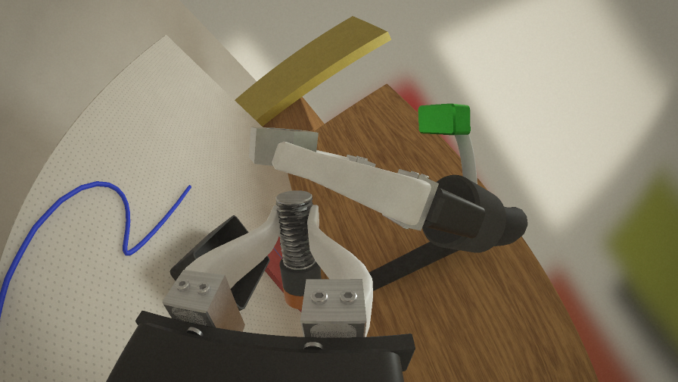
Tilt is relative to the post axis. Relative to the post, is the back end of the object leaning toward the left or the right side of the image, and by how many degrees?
Toward the right side, 8 degrees
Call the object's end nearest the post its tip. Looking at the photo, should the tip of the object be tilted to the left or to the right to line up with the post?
To the right.
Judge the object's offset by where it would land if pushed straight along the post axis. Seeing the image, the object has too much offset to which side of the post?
The left
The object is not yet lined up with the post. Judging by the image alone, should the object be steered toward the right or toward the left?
Toward the right
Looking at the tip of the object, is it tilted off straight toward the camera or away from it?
Toward
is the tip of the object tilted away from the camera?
no
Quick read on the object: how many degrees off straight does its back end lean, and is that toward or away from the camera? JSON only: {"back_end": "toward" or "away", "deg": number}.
{"back_end": "away", "deg": 2}
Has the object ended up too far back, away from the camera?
Yes
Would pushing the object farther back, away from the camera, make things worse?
Yes
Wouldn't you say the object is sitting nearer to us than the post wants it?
No
